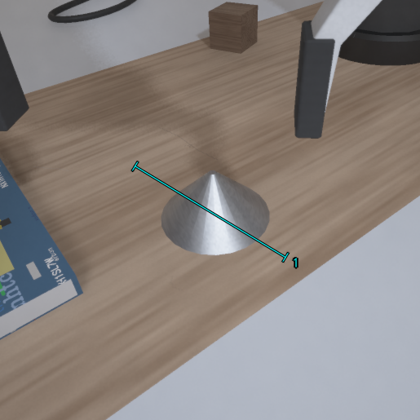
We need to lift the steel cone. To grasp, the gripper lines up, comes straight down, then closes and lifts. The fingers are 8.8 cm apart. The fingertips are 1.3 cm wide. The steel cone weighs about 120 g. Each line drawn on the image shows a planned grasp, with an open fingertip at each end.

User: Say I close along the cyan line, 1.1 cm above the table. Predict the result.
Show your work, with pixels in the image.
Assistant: Open fingertips: [135, 166] and [285, 257]
Way in: clear.
The fingers overlap it by 1.1 cm from their tips.
They meet a corner or a slope.
That's too steep for friction to hold.
Answer: It slips out of the fingers as they lift.
